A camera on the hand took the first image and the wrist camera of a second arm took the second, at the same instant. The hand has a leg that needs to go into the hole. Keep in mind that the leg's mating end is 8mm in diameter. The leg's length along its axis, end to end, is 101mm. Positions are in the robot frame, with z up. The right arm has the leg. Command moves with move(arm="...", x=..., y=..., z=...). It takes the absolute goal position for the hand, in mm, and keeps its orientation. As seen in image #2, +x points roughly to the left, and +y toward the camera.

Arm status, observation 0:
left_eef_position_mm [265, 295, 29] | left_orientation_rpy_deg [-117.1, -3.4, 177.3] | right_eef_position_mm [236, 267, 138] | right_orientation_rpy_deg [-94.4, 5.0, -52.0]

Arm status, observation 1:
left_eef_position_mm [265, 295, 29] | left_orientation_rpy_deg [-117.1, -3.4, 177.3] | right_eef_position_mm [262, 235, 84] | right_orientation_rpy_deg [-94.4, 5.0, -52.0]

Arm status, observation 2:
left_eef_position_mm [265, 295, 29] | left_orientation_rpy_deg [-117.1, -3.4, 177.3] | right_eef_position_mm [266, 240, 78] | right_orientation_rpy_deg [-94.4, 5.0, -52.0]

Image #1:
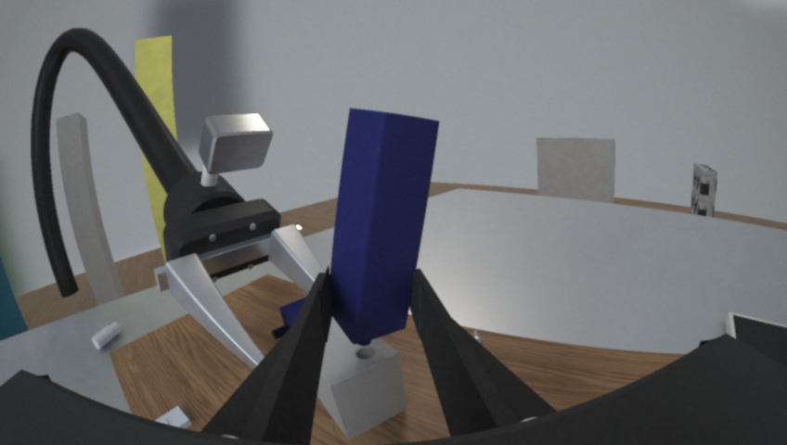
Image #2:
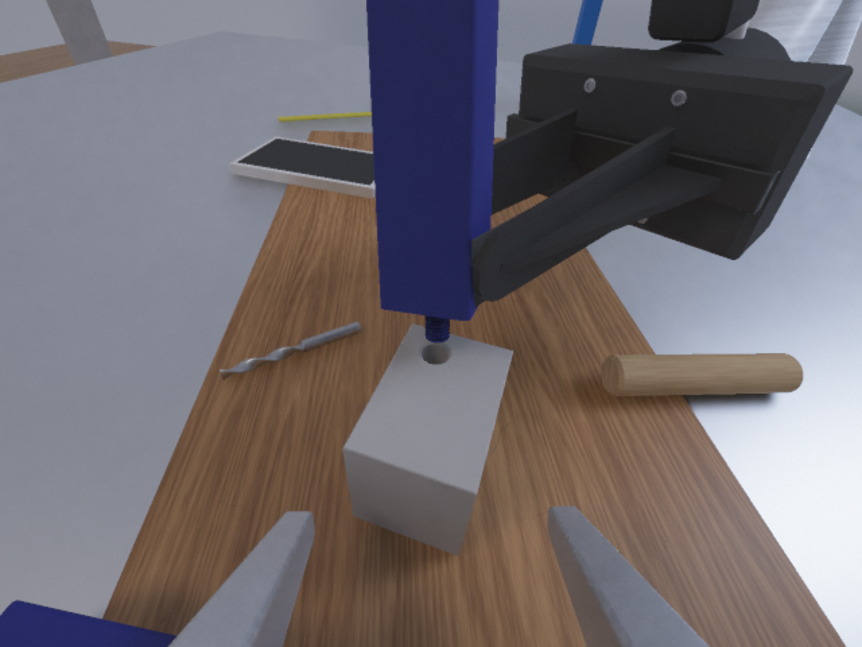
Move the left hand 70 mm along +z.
move(arm="left", x=265, y=295, z=99)
